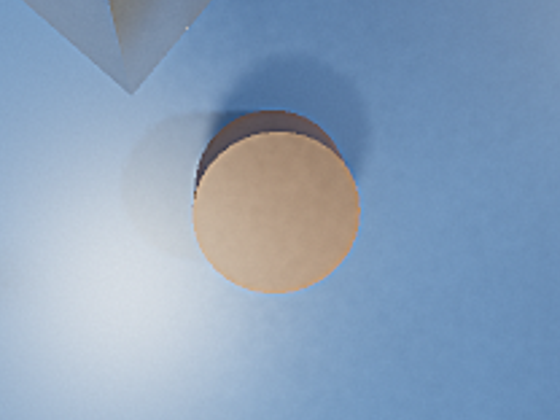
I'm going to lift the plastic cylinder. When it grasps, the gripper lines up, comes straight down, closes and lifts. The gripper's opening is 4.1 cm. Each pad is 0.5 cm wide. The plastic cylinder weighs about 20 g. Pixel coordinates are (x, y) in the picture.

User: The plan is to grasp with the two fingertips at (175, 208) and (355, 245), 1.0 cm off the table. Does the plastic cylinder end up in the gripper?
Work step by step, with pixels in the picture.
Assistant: Way in: clear.
The fingers overlap it by 1.4 cm from their tips.
Width at the pads: 3.3 cm
Once gripped, the pads press on it about 10° from head-on.
Weight: about 20 g
Center of mass: (273, 200), 0.7 cm horizontally from the middle of where it's gripped
The pads can hold that.
Answer: Yes.
